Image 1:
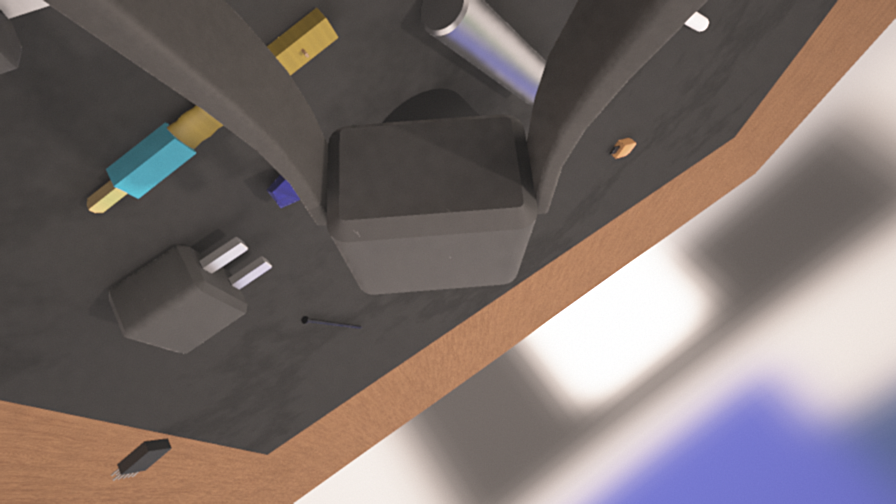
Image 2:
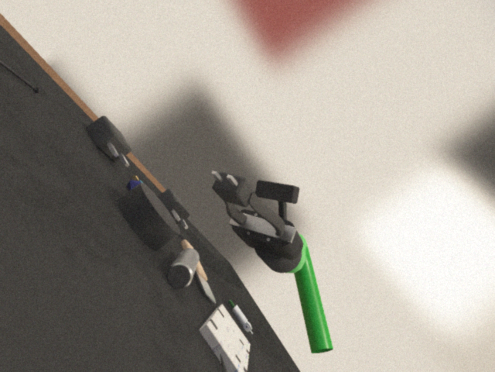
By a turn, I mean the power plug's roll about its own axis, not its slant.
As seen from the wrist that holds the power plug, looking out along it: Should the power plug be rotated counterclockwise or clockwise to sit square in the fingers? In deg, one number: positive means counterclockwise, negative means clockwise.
-2
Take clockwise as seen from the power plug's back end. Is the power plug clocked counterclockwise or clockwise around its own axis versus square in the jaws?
counterclockwise
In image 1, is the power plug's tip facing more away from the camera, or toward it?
away
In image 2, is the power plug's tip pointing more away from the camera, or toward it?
toward
